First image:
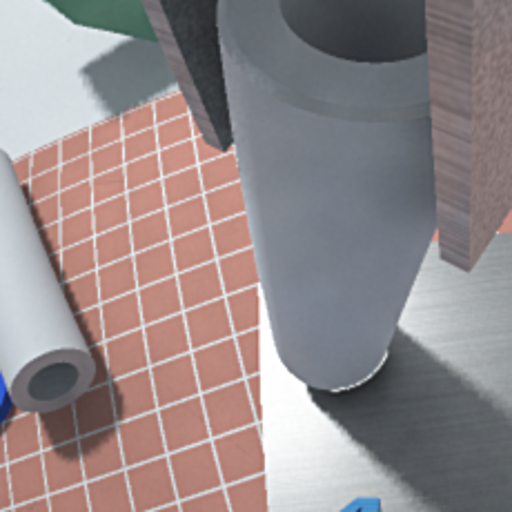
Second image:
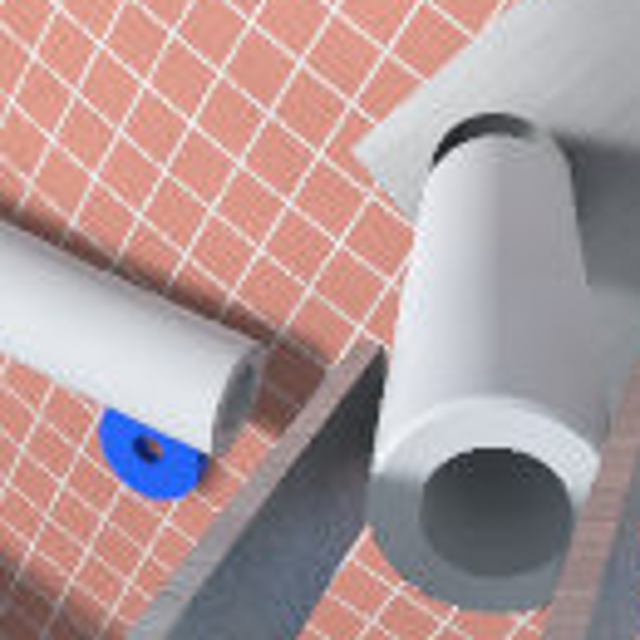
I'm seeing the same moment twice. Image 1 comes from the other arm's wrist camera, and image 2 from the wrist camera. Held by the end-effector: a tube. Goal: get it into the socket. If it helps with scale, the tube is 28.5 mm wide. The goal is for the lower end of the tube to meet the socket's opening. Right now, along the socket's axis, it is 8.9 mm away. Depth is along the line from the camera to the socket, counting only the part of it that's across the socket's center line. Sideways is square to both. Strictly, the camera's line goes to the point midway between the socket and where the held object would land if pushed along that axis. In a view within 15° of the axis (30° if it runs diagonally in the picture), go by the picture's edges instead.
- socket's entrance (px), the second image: [500, 185]
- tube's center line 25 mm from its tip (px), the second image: [497, 256]
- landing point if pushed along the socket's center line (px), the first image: [337, 346]
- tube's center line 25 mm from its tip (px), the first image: [333, 295]
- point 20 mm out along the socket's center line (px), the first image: [320, 300]
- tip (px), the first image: [330, 331]
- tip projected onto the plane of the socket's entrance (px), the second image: [510, 194]
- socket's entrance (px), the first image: [335, 337]

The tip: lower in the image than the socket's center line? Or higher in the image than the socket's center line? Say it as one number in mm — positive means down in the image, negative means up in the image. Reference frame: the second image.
2

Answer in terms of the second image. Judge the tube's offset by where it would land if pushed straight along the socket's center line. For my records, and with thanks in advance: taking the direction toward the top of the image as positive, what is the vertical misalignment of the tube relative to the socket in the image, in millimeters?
-2 mm

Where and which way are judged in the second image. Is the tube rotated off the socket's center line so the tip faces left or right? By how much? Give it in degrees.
14.3 degrees left

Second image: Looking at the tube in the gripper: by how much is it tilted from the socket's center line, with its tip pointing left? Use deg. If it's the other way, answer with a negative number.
14.3

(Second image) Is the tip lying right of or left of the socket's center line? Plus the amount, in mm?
2 mm right

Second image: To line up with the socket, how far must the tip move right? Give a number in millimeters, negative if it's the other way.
-2
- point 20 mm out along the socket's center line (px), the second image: [471, 219]
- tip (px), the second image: [498, 209]

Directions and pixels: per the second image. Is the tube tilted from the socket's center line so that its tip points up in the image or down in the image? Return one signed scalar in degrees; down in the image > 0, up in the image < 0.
-0.1
